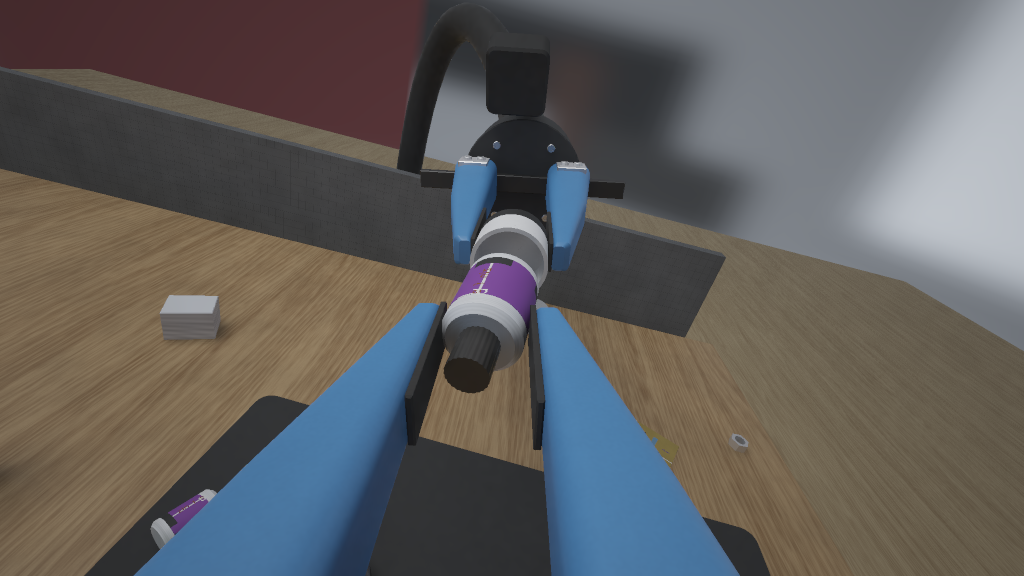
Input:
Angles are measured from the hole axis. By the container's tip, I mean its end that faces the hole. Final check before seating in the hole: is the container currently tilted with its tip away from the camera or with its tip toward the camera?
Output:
It is tilted with its tip 7.4° toward the camera.

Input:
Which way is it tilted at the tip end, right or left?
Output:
right

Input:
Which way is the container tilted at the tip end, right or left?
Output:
Right

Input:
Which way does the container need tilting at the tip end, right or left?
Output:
Left

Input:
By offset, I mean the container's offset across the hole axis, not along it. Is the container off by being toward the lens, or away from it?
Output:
Toward the lens, 2.5 mm.

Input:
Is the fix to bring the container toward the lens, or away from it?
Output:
Away from the lens, 2.5 mm.

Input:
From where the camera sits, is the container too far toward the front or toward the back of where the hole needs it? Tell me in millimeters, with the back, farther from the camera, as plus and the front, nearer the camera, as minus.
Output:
-2.5 mm
